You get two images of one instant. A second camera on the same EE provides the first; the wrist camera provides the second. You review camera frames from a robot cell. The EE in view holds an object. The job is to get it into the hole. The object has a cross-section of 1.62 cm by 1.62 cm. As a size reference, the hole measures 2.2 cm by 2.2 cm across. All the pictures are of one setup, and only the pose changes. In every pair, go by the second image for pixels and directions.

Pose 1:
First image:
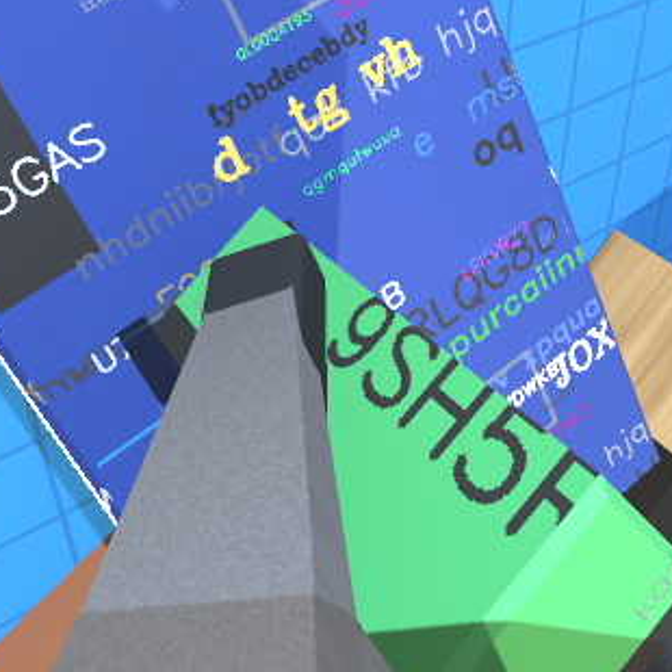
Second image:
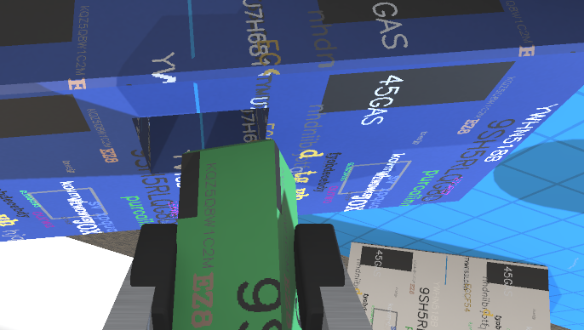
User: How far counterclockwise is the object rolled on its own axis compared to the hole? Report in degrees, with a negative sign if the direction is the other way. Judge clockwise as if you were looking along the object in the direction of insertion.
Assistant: 18
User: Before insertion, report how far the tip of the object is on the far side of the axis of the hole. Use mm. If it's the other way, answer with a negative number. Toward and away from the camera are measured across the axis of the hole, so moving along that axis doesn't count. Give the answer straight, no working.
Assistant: 2.5
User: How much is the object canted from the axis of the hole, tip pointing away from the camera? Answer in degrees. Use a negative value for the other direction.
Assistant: 2

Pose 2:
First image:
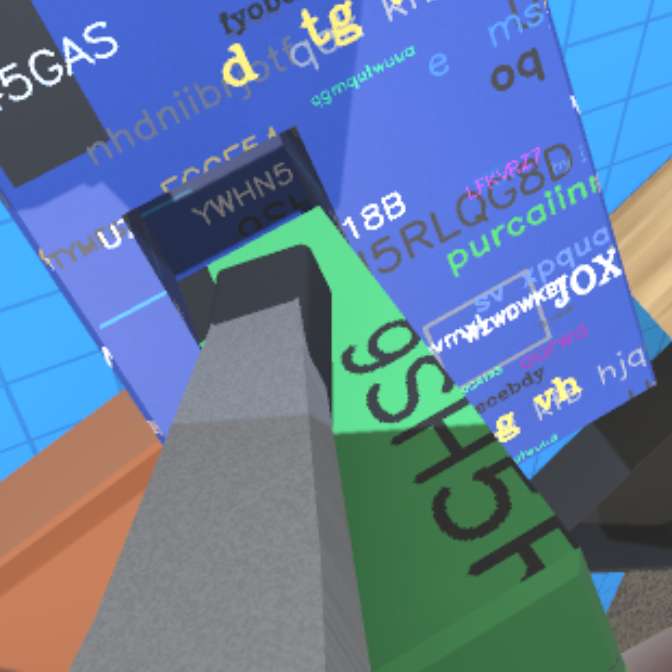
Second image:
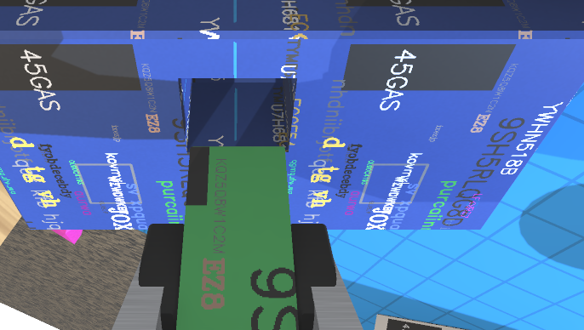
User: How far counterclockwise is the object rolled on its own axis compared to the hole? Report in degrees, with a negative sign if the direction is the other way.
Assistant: 0
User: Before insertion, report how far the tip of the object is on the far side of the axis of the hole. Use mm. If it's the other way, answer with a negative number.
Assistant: 0.0
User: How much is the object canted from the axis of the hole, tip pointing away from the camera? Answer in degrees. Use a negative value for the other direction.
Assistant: 0
